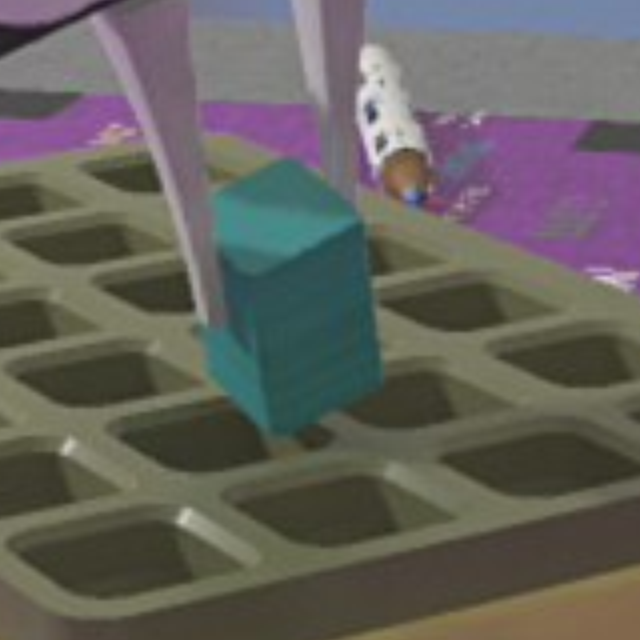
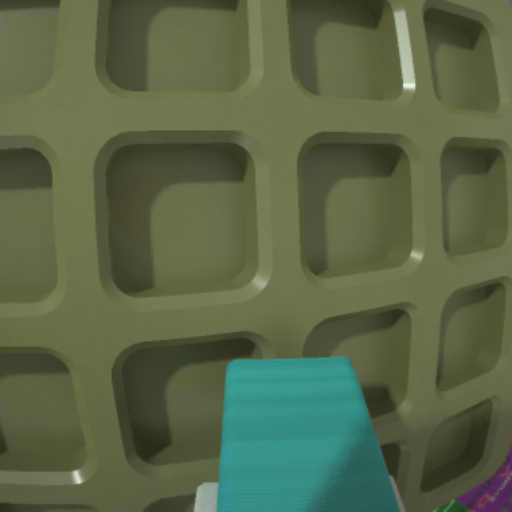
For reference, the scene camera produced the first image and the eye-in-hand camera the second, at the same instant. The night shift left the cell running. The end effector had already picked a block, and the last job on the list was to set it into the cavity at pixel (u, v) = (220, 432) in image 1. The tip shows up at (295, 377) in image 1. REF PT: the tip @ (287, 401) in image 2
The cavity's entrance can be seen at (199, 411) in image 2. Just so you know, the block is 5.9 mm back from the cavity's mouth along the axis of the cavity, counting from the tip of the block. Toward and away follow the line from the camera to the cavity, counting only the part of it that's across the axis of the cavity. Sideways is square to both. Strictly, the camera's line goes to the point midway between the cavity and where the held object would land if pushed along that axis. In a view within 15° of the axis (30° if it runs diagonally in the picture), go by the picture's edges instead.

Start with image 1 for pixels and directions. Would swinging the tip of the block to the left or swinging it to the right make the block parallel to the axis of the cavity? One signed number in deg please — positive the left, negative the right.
6
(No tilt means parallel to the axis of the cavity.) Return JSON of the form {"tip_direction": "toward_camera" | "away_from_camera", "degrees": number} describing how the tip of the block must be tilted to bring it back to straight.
{"tip_direction": "toward_camera", "degrees": 23}
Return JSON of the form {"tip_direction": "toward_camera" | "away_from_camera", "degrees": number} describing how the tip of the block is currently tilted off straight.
{"tip_direction": "away_from_camera", "degrees": 23}
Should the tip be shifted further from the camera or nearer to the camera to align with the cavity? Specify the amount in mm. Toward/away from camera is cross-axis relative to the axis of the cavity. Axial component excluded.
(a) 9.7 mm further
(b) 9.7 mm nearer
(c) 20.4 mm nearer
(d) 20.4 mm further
b
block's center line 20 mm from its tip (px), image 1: (280, 283)
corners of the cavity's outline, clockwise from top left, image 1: (105, 424), (249, 394), (338, 440), (189, 473)
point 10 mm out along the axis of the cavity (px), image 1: (219, 373)
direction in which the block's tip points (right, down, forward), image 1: [0.18, 0.76, 0.63]
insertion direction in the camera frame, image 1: [0.04, 0.96, 0.29]
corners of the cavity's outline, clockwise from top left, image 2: (119, 353), (265, 337), (269, 452), (139, 473)
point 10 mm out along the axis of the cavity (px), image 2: (211, 438)
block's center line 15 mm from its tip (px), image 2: (294, 464)
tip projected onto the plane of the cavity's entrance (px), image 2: (276, 388)
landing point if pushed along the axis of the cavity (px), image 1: (296, 411)
